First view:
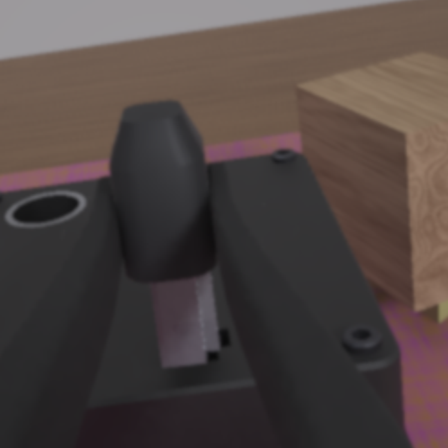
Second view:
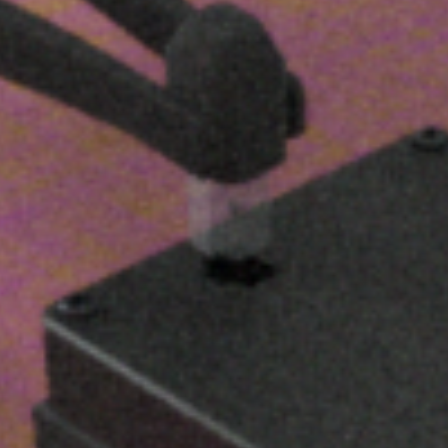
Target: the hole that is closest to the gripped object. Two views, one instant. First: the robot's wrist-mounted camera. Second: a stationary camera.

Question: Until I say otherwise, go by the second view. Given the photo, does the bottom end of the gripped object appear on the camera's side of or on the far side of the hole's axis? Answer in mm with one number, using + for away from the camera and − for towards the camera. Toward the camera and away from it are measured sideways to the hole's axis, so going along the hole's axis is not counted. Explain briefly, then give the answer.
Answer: The second view: bottom at (229, 238), hole at (239, 265)
The first view: bottom at (183, 346), hole at (195, 341)
Let g be the gap along the axis, d the offset away from the second view's camera, and s the offset to the right in the second view
s ≈ -1.4 mm
In the second view it looks 4.2 mm out along the axis: 0.85 g + 0.52 d = 4.2
In the first view it looks -0.4 mm out along the axis: 0.84 g - 0.41 d + 0.36 s = -0.4
Solving: g = 2.3 mm, d = 4.4 mm
Final answer: 4.4

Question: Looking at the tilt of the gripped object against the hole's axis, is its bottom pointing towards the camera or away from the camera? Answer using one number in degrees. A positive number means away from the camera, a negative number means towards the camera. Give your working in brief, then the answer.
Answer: If it were straight, the gripped object would be seen about 59° from end-on
It's seen about 56° from end-on
Its top leans 59 - 56 = 3° towards the camera, so its bottom points away from the camera
Final answer: 3

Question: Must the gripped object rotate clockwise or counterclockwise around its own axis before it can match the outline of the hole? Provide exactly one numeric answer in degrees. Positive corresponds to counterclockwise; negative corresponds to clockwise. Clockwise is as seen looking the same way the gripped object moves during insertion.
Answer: 1

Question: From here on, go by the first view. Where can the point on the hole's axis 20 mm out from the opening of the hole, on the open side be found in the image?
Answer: (177, 230)

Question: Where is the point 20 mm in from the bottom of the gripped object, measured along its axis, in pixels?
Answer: (167, 227)

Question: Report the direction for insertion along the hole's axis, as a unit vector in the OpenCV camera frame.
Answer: [0.14, 0.93, 0.34]

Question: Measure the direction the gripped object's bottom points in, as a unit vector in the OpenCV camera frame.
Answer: [0.13, 0.95, 0.29]

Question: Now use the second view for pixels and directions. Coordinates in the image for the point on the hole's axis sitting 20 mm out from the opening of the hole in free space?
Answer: (234, 150)

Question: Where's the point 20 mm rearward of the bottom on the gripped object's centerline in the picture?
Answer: (226, 126)

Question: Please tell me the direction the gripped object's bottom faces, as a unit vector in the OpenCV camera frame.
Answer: [0.06, 0.80, 0.59]

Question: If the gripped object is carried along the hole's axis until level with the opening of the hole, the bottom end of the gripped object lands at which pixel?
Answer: (229, 251)

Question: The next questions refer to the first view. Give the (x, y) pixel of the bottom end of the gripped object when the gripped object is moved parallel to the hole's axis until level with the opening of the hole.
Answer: (185, 358)

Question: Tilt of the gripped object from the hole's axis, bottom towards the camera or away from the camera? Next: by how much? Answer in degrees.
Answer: 3° towards

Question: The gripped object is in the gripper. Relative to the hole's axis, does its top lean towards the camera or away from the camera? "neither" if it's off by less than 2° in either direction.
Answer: Away
